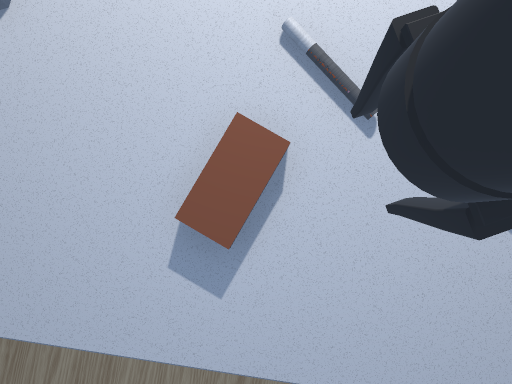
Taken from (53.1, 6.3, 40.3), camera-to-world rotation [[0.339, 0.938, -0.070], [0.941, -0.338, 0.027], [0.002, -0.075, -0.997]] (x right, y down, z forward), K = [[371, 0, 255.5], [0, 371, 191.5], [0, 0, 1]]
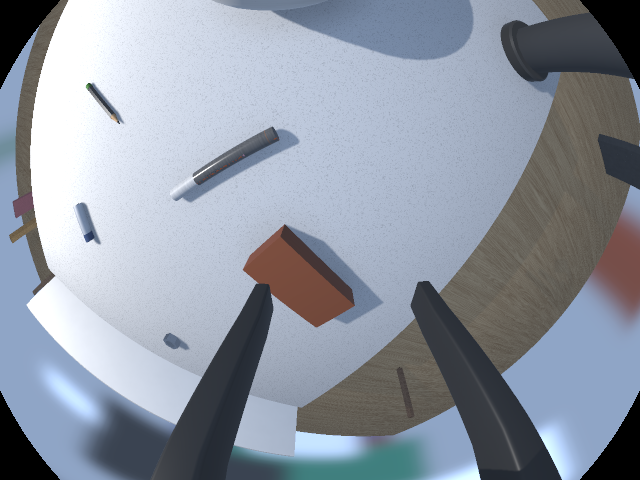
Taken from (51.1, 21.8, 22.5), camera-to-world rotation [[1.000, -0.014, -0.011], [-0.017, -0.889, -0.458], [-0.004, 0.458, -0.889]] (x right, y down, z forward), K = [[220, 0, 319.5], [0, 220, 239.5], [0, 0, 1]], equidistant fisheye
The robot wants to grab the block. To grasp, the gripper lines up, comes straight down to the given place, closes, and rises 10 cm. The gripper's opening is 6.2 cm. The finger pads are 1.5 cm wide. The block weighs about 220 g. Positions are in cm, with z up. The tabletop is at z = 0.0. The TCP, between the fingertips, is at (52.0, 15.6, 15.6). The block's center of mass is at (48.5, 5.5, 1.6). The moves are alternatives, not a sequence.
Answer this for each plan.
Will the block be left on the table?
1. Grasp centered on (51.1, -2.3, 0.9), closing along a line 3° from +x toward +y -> Yes
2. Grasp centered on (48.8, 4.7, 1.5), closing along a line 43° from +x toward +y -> Yes
